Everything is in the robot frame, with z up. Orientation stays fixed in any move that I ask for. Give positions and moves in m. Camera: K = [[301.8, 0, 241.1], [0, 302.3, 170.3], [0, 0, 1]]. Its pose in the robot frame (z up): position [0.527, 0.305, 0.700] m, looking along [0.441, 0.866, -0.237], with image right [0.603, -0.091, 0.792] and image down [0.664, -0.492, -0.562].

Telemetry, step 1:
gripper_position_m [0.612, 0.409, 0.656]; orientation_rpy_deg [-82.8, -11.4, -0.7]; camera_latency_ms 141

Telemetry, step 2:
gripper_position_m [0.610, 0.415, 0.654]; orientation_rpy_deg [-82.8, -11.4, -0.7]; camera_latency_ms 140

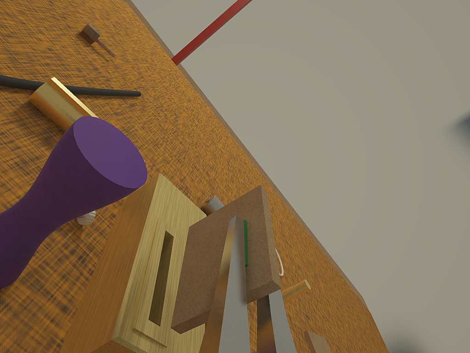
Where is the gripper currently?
[0.610, 0.415, 0.654]
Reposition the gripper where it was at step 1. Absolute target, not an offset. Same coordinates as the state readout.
[0.612, 0.409, 0.656]
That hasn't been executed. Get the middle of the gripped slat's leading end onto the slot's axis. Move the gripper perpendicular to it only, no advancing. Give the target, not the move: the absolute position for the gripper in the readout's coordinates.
[0.610, 0.426, 0.654]
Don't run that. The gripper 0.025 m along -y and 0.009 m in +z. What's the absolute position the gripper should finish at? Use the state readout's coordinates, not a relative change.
[0.610, 0.390, 0.663]
